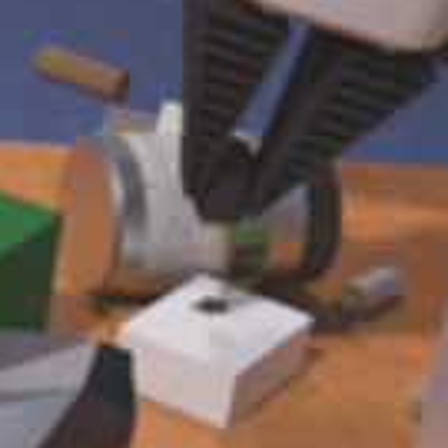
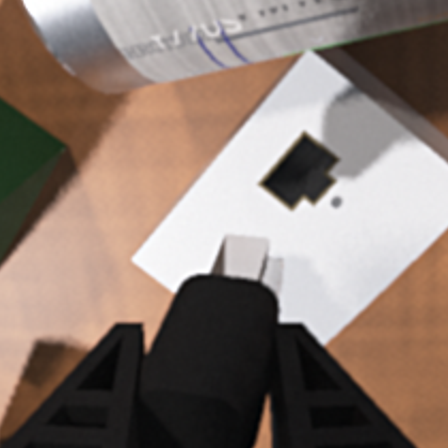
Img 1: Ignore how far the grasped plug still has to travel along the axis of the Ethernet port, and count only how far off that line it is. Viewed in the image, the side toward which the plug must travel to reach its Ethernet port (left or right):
Right
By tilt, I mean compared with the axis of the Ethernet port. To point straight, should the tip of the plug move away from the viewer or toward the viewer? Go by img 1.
toward
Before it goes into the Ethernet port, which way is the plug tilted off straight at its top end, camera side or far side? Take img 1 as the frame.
Camera side
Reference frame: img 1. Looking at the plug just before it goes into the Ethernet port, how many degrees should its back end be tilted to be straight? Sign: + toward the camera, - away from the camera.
-2°
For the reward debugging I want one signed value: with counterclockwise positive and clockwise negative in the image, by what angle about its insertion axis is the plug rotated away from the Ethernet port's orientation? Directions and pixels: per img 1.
36°
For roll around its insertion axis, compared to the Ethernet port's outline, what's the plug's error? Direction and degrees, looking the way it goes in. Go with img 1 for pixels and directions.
Counterclockwise 36°
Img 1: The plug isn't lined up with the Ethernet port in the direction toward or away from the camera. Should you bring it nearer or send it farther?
Farther
